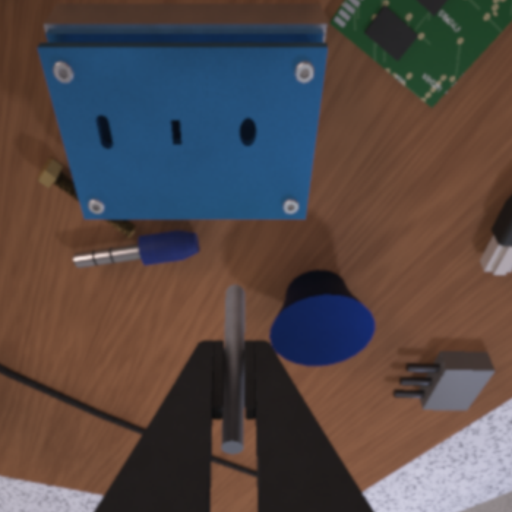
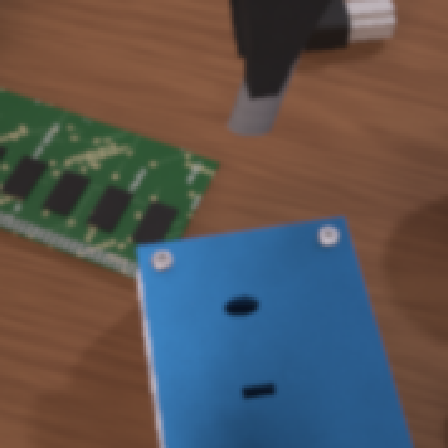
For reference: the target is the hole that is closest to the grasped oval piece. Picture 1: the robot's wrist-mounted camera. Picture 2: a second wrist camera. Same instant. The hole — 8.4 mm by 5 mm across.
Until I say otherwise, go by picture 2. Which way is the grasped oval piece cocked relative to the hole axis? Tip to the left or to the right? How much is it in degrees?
Left, 12 degrees

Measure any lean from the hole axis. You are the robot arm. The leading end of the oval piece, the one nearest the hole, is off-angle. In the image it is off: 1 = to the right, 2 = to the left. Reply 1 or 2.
2

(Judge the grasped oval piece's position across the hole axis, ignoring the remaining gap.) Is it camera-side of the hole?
Yes.
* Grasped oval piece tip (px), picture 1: (235, 295)
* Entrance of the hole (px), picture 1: (247, 132)
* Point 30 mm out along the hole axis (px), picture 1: (249, 190)
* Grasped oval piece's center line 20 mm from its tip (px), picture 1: (233, 382)
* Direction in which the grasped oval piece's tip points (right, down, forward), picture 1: [0.02, -0.90, 0.43]
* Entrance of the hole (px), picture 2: (241, 306)
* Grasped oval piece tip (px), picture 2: (249, 126)
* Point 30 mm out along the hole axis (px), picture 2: (244, 236)
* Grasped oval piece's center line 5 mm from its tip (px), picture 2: (257, 106)
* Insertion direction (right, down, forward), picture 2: [0.00, 0.55, 0.84]
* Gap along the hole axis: 69.2 mm
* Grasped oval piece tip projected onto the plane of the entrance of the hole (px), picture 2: (242, 321)
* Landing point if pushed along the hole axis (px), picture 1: (234, 130)
